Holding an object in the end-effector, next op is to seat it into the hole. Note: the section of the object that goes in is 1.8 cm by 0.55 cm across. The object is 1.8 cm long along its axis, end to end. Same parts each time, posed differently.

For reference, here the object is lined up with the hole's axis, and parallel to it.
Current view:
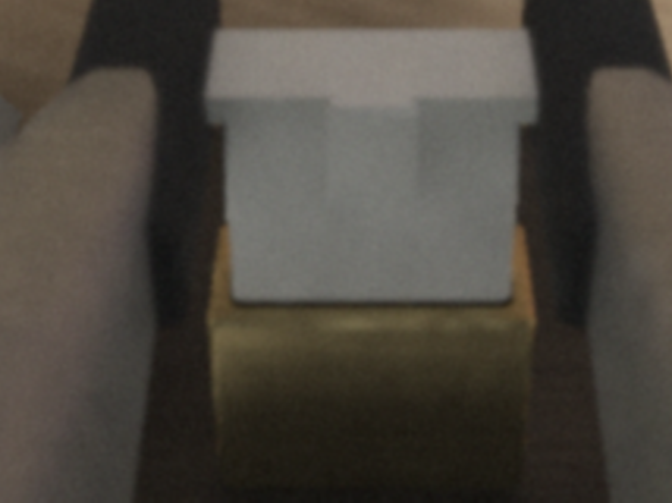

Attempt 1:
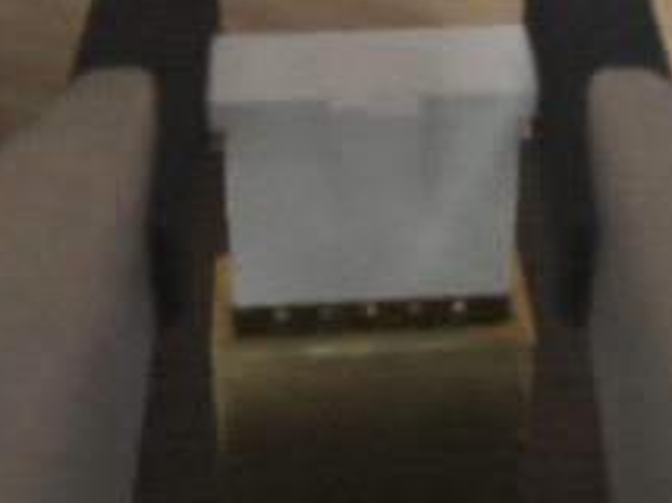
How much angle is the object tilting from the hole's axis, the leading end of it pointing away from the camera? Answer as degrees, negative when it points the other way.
0
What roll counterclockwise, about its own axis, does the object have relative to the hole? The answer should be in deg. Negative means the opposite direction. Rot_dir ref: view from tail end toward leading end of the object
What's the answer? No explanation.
0
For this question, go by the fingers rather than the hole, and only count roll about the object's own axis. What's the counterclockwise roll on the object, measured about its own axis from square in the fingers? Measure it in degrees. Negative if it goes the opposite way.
4
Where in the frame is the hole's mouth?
[370, 293]
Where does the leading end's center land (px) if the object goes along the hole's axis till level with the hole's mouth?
[369, 292]
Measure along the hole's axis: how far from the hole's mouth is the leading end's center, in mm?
2.2 mm

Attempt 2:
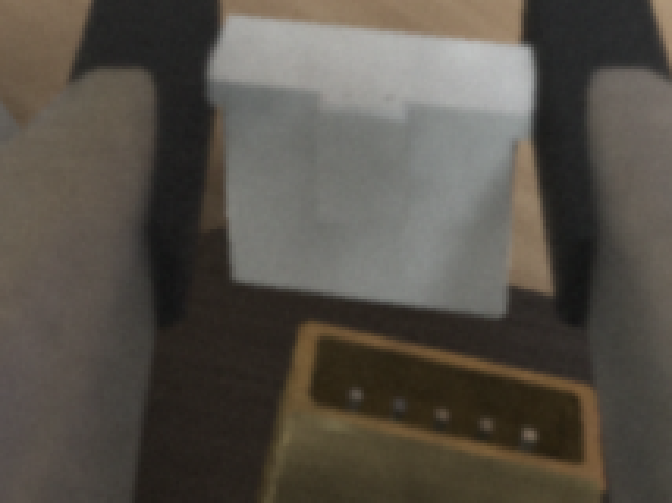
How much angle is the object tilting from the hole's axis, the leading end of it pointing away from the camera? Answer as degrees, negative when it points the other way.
9
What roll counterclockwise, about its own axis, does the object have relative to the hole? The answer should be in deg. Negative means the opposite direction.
-4
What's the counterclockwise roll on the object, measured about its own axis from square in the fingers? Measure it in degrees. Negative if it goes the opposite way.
-9
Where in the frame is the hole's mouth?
[448, 397]
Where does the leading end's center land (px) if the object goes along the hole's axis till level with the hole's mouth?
[350, 347]
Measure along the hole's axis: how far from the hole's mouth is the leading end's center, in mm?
7.0 mm

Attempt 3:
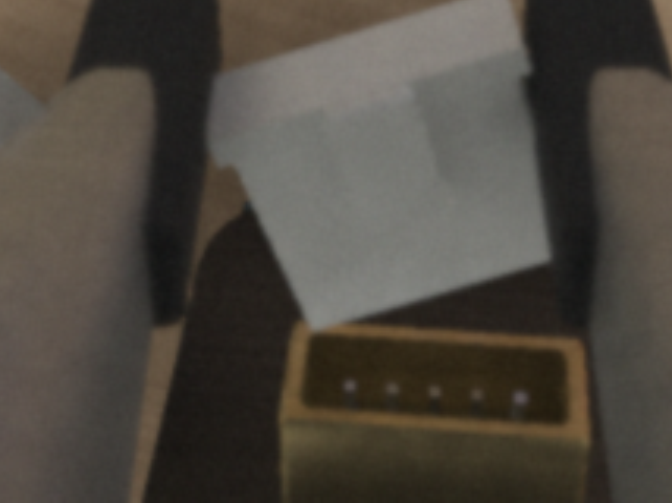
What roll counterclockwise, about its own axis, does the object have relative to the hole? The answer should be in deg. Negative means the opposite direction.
10
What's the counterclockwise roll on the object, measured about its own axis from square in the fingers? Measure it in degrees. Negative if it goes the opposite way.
5
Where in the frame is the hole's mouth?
[435, 377]
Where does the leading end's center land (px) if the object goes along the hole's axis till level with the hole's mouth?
[435, 376]
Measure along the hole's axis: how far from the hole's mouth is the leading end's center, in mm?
11.3 mm

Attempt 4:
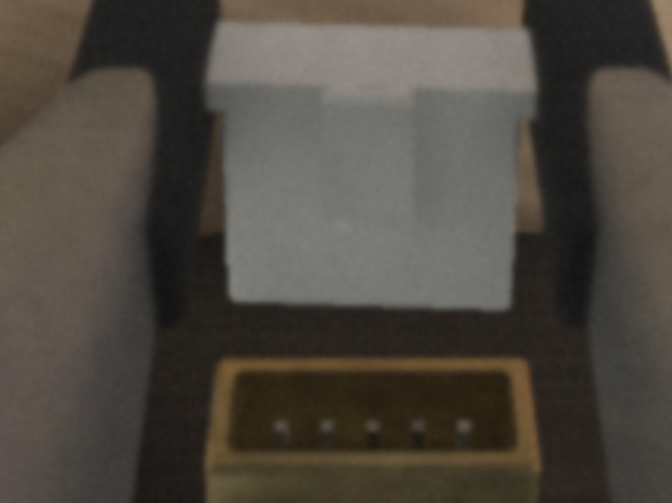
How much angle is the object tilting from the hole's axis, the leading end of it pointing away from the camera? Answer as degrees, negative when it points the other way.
-3
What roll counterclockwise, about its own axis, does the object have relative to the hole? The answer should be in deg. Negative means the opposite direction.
-2
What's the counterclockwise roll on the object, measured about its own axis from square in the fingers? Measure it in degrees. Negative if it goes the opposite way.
-2
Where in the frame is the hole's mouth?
[372, 409]
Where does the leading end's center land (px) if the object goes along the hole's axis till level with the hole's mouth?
[370, 352]
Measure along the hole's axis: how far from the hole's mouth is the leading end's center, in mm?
7.1 mm

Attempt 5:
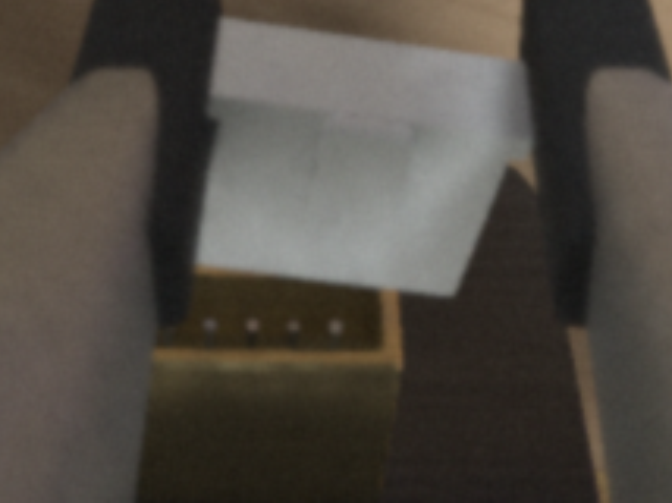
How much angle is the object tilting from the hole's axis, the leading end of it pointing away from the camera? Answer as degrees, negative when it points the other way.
4
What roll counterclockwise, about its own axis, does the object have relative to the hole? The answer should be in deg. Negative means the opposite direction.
-3
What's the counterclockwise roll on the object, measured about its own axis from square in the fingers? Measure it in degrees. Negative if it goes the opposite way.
-1
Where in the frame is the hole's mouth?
[253, 311]
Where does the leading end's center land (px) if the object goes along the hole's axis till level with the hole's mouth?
[316, 321]
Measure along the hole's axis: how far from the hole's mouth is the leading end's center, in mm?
8.1 mm

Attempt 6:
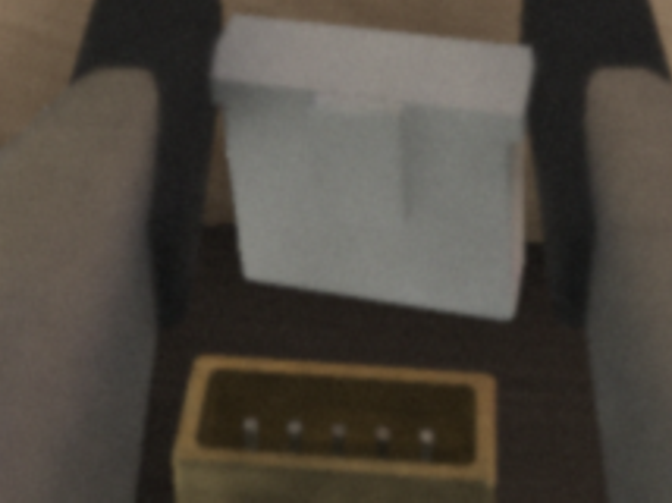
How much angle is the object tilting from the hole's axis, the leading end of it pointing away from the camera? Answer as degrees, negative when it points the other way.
0
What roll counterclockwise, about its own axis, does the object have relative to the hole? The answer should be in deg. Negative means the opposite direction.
-9
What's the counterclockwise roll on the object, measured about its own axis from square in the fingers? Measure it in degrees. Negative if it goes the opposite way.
-13
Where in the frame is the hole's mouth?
[338, 415]
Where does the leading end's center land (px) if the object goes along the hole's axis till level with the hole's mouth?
[383, 364]
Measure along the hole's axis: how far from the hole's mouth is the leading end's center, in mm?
9.4 mm
